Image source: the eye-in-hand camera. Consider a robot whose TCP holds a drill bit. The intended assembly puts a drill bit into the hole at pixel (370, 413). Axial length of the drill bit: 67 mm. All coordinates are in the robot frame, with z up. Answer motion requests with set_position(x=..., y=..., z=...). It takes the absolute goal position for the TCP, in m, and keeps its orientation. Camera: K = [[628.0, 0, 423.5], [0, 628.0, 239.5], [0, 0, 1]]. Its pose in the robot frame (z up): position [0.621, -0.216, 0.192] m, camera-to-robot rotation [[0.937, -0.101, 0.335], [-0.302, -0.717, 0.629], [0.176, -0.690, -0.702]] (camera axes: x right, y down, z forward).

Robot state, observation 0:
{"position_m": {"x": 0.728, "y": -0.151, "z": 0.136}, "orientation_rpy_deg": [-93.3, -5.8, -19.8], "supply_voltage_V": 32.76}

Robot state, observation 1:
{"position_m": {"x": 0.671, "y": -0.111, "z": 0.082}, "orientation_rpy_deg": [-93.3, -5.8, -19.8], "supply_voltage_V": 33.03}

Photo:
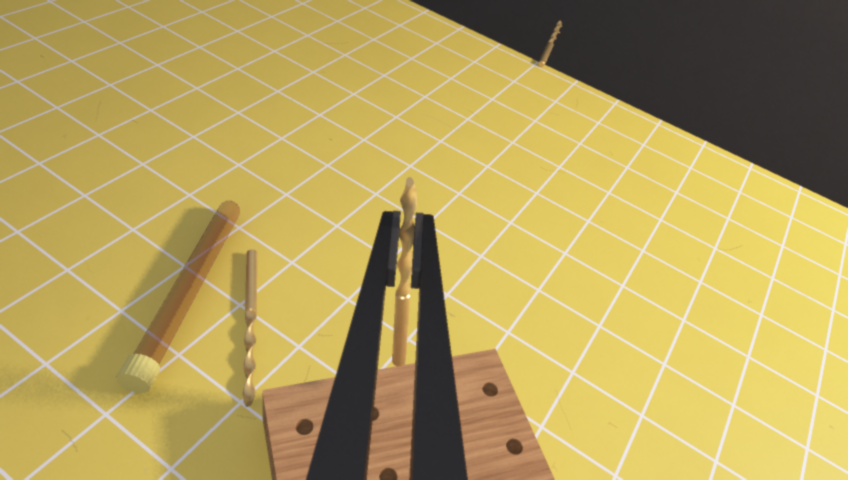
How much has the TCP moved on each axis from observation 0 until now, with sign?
{"x": -0.057, "y": 0.040, "z": -0.054}

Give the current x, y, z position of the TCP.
{"x": 0.671, "y": -0.111, "z": 0.082}

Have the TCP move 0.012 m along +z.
set_position(x=0.671, y=-0.111, z=0.094)

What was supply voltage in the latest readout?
33.03 V
